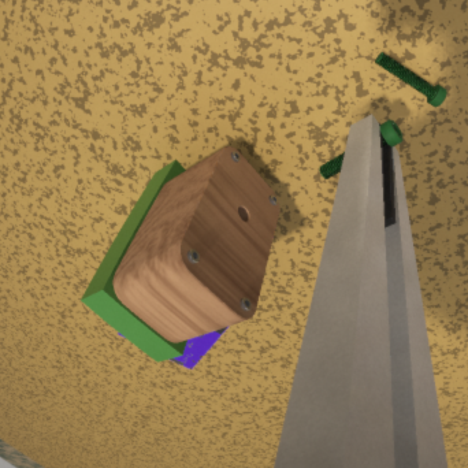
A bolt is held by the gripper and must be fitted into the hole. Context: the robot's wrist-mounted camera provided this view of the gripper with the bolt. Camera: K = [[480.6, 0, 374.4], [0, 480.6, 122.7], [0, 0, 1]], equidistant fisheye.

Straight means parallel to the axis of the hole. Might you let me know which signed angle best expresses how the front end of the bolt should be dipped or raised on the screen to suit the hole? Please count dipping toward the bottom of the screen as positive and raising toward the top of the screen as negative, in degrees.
-3°
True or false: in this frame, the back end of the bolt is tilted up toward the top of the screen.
True
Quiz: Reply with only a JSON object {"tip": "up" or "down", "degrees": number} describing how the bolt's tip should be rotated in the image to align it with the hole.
{"tip": "up", "degrees": 3}
